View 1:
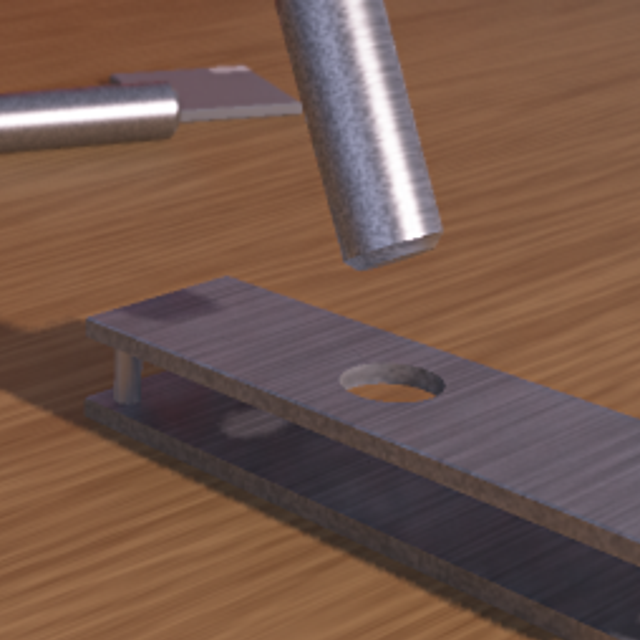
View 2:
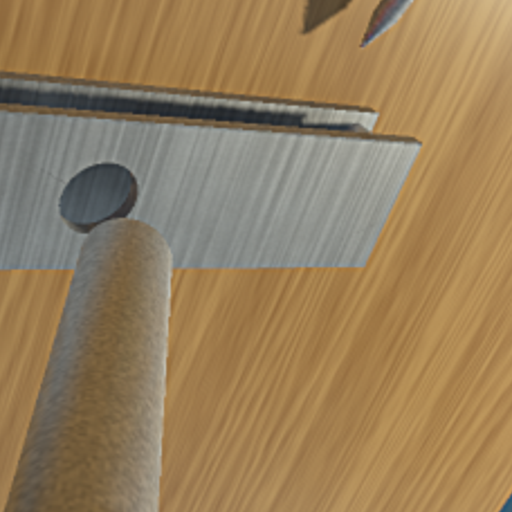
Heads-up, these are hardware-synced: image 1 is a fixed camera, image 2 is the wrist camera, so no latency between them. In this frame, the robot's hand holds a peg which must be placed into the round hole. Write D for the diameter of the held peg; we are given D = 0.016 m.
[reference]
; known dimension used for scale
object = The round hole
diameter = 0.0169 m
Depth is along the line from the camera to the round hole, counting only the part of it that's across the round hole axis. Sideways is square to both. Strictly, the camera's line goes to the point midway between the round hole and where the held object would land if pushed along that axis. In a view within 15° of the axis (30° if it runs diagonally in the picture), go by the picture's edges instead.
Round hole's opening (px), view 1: (392, 382)
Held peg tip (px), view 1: (396, 259)
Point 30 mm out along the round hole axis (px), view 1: (410, 199)
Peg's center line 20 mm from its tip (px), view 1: (363, 135)
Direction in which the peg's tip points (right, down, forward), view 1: [0.27, 0.96, 0.07]
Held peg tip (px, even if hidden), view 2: (126, 254)
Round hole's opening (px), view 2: (99, 199)
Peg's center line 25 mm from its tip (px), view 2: (111, 339)
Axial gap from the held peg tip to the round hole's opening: 20 mm
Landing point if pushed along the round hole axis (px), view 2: (89, 193)
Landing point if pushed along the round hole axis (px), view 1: (385, 376)
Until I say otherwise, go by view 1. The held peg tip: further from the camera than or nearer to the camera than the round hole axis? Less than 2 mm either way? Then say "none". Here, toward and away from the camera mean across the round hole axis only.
Further
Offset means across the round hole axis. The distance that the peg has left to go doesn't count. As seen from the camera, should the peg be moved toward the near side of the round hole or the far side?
near
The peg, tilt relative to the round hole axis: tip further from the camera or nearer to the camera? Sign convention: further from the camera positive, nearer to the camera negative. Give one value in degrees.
-21
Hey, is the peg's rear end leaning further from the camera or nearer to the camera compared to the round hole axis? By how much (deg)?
21° further
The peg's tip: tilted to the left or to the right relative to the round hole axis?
Right
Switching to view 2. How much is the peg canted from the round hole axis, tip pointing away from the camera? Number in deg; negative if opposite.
22
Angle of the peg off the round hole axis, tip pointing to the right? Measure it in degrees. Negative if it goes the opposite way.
19
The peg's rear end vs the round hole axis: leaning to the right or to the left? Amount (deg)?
19° left
